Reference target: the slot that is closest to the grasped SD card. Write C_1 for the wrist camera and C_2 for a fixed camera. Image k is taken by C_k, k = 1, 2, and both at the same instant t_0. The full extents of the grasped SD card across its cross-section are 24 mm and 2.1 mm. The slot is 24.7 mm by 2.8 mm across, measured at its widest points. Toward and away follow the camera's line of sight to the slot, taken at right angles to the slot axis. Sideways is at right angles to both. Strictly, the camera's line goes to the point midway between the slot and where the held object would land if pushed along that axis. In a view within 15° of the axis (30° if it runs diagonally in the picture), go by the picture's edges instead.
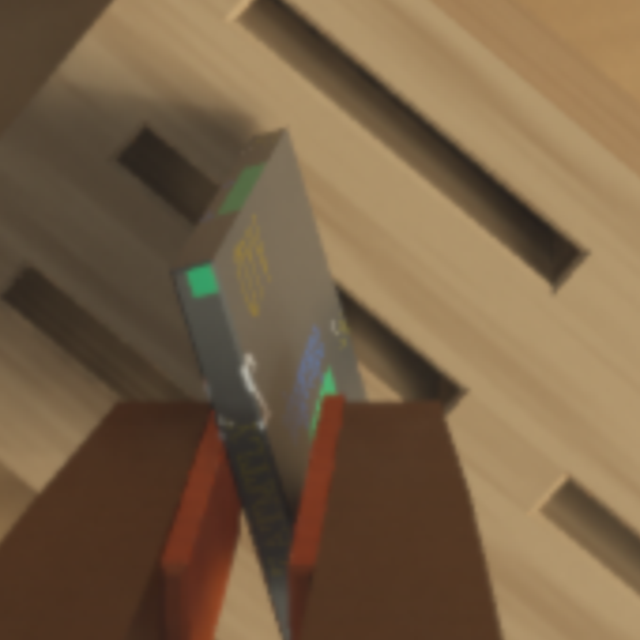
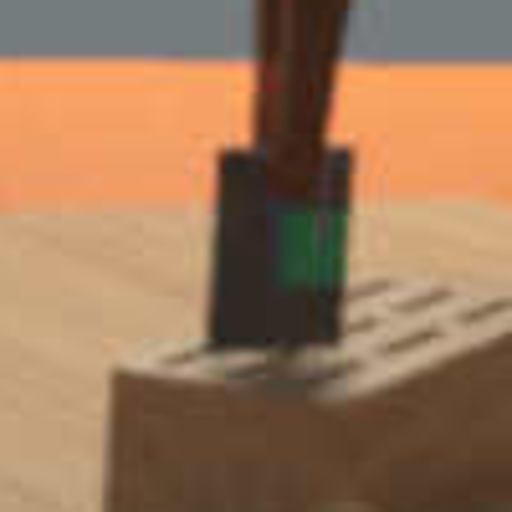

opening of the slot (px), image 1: (288, 276)
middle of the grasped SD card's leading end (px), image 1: (327, 323)
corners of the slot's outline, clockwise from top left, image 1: (143, 126), (461, 390), (431, 425), (114, 161)
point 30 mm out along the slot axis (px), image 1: (209, 441)
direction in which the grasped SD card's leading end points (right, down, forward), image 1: [0.03, -0.12, 0.99]
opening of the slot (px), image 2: (262, 363)
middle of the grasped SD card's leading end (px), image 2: (273, 350)
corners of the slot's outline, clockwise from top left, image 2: (220, 375), (286, 349), (302, 352), (237, 378)
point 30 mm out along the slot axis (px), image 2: (276, 172)
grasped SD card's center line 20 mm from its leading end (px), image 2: (281, 223)
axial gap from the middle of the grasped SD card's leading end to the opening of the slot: 1.5 mm
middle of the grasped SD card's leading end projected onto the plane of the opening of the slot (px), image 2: (272, 360)
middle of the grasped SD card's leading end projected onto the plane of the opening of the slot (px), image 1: (330, 316)
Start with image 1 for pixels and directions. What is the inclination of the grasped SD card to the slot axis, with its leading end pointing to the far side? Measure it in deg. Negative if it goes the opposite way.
+0.7
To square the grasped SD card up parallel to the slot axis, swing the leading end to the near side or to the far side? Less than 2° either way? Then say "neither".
neither
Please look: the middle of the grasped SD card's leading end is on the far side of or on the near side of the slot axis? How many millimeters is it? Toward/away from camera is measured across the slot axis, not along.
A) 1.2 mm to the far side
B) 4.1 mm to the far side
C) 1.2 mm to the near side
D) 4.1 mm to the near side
A
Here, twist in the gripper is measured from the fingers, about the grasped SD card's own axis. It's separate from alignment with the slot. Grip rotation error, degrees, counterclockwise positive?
+15.8°
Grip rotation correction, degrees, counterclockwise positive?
-15.8°
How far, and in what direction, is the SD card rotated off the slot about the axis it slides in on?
34.0 degrees clockwise
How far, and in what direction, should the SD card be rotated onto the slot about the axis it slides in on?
34.0 degrees counterclockwise
